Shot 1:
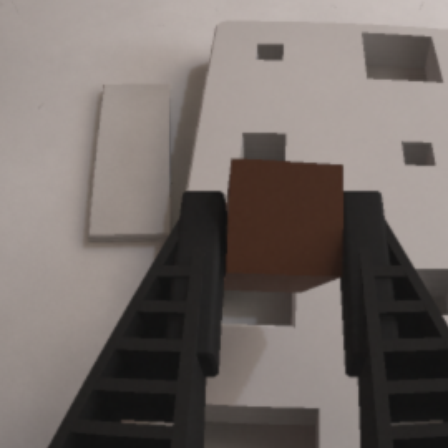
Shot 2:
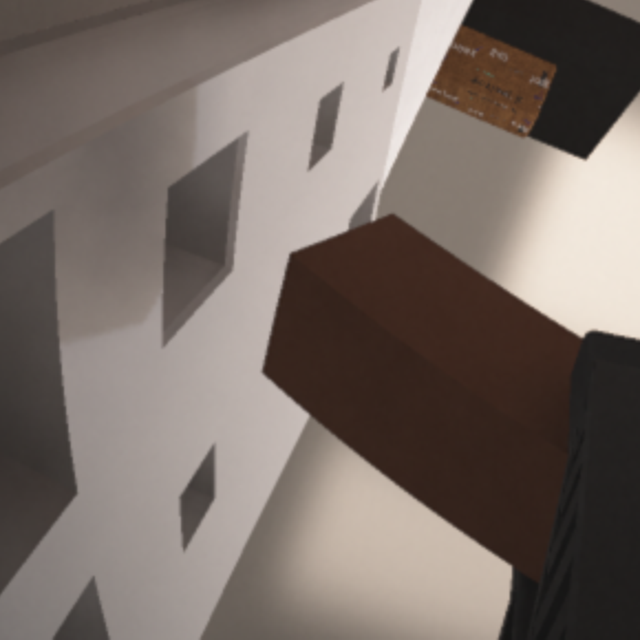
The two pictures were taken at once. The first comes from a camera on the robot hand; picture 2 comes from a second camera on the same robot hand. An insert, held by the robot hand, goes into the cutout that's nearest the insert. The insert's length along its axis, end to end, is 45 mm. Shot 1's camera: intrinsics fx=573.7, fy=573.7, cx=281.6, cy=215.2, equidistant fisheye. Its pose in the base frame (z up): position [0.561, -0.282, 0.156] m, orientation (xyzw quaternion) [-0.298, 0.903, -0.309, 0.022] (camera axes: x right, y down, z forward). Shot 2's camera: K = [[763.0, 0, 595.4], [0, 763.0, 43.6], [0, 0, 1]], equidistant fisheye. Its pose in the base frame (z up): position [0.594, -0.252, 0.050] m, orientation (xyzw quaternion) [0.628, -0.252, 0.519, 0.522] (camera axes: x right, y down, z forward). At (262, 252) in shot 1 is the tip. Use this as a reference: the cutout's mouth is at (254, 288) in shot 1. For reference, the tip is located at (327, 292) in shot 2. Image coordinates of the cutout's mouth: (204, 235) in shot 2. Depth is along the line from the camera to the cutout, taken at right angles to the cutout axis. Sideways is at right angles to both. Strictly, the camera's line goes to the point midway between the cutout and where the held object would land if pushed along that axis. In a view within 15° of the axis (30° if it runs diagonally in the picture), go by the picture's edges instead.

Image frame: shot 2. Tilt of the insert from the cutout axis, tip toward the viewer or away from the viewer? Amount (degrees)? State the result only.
17 degrees away
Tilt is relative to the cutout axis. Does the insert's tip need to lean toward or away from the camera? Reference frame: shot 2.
It needs to lean toward the camera.
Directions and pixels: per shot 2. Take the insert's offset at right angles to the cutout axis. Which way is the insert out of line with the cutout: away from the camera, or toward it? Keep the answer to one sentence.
It is out of line away from the camera.
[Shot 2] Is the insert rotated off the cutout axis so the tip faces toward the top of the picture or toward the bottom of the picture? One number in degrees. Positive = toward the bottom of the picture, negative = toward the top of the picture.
-19
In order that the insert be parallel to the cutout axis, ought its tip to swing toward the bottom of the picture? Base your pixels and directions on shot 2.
Yes
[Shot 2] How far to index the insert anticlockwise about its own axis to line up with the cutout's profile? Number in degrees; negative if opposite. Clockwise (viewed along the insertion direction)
-2
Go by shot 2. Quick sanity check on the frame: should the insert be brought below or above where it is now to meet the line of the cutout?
Above
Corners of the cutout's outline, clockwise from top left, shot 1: (219, 255), (293, 257), (291, 324), (212, 321)
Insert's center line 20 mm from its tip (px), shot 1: (271, 239)
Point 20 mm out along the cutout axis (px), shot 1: (250, 248)
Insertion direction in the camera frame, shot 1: [0.00, 0.58, 0.81]
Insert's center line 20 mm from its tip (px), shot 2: (452, 386)
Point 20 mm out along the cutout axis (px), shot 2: (350, 284)
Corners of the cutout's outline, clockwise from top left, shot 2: (171, 192), (245, 138), (230, 267), (165, 339)
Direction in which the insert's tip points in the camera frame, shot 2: [-0.84, -0.43, 0.33]
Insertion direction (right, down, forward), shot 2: [-0.96, -0.26, -0.06]
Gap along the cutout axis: 17 mm
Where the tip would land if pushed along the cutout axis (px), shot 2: (206, 250)
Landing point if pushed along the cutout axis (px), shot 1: (264, 286)
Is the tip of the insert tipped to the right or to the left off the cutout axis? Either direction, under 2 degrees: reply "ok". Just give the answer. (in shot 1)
Left
